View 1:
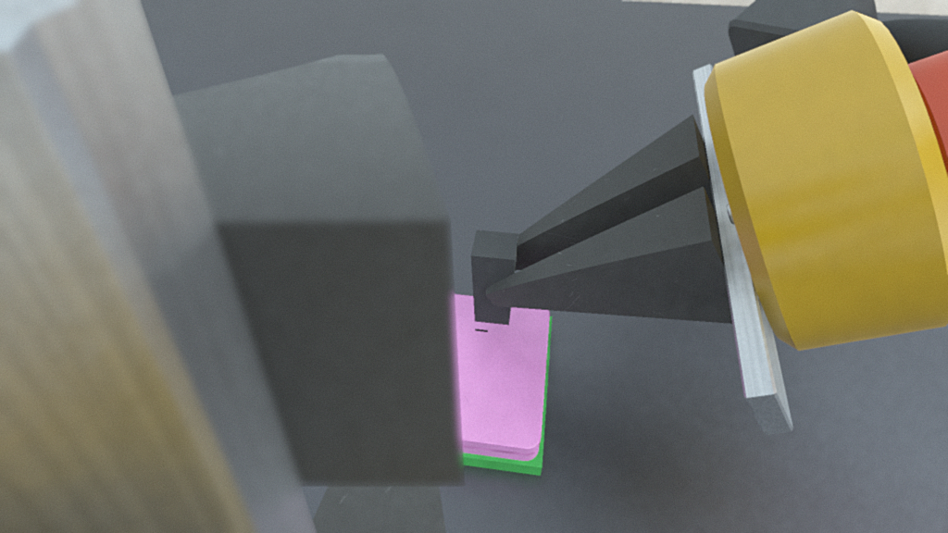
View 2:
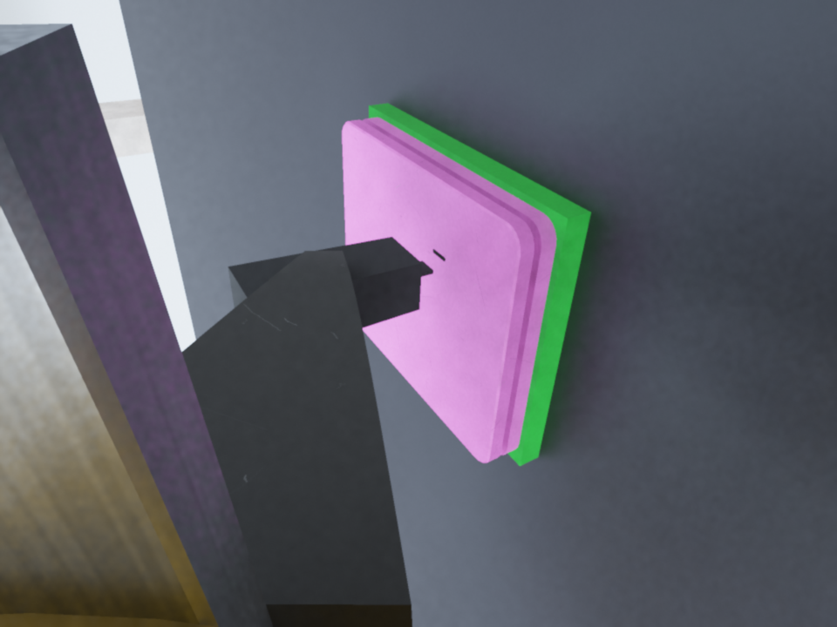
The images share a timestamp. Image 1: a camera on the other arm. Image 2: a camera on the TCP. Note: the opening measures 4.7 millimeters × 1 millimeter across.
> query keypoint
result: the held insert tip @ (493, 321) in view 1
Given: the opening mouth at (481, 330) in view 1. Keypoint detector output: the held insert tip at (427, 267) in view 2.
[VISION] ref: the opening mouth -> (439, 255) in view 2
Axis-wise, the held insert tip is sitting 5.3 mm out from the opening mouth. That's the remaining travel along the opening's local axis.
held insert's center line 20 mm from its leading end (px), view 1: (494, 282)
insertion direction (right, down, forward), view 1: [-0.02, 0.69, 0.72]
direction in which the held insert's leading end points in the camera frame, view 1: [0.00, 0.70, 0.71]
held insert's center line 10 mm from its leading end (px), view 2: (383, 278)
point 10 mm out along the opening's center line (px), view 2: (397, 266)
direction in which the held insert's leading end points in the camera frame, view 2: [0.86, -0.25, 0.44]
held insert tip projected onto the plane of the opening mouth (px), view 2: (450, 261)
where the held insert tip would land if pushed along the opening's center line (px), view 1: (492, 330)
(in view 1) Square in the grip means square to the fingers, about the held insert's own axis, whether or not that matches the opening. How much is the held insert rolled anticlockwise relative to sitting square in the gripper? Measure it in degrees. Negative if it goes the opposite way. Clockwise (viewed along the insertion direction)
0
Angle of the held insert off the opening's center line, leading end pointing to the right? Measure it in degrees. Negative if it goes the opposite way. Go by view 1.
1
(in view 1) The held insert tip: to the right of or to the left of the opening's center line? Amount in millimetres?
4.1 mm right
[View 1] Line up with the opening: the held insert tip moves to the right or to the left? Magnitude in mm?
4.1 mm left
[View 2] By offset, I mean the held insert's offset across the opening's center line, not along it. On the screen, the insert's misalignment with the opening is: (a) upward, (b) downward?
(b) downward
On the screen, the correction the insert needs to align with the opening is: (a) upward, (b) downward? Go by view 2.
(a) upward
